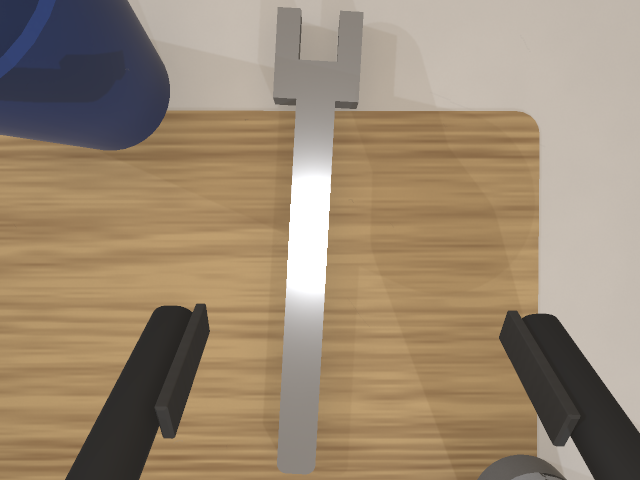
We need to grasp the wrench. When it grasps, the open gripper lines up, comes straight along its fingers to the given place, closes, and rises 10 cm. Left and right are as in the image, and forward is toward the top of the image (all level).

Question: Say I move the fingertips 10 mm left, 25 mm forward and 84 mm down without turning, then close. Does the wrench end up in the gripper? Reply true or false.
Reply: true

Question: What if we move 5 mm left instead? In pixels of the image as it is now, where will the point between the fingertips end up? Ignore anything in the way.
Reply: (334, 320)

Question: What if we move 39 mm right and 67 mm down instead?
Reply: (436, 285)

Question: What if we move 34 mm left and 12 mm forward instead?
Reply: (216, 273)

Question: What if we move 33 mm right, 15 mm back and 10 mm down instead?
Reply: (472, 369)

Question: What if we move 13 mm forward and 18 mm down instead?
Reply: (350, 261)

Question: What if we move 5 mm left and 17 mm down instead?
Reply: (333, 307)

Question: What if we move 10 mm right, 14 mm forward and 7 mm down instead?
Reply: (392, 262)
